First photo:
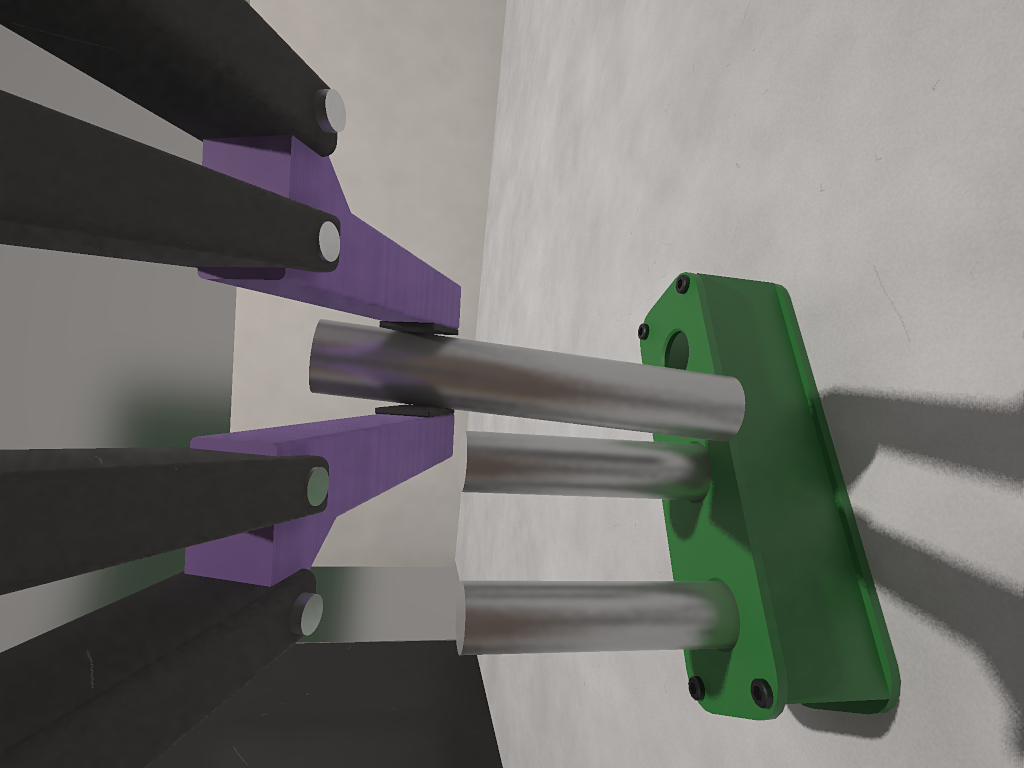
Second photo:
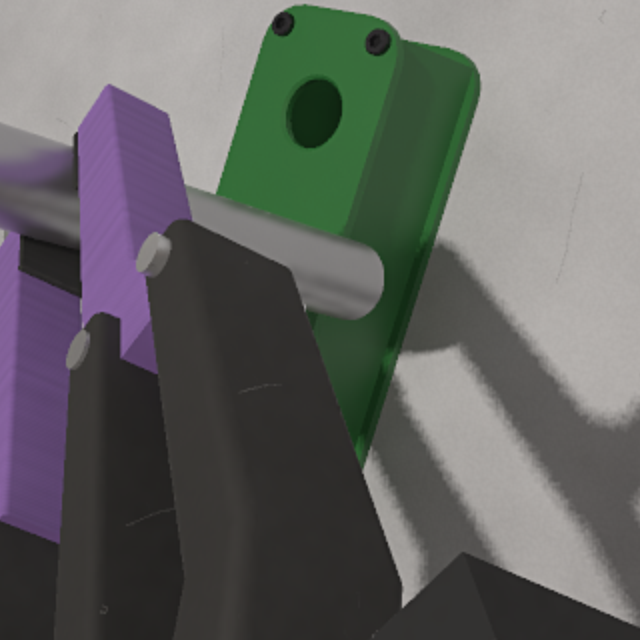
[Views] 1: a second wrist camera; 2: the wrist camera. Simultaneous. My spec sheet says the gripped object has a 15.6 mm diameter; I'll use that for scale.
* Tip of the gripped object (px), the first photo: (725, 408)
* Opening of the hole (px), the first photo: (674, 356)
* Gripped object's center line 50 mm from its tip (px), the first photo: (520, 382)
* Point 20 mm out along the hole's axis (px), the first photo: (613, 350)
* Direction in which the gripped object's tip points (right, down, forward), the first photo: [0.98, 0.13, 0.17]
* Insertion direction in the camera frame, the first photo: [0.98, 0.08, 0.21]
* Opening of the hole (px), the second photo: (311, 112)
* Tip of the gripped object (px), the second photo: (350, 280)
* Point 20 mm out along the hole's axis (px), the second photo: (249, 92)
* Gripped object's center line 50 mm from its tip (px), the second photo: (171, 227)
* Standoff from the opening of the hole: 6.2 mm
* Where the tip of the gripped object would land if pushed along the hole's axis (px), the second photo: (370, 284)
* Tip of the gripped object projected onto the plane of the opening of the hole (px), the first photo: (749, 410)

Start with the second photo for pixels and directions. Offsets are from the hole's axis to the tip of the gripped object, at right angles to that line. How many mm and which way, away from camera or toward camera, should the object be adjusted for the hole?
26.4 mm away from the camera.

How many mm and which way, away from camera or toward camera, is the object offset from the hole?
26.4 mm toward the camera.

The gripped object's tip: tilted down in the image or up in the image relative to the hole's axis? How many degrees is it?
Down, 4°

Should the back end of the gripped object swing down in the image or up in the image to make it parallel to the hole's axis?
Down

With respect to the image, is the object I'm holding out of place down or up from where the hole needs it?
down

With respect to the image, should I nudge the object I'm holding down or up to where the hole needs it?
up

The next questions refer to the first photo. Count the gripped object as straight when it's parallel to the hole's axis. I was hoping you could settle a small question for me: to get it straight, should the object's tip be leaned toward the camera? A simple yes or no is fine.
No

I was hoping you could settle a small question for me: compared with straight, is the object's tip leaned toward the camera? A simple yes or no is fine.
Yes
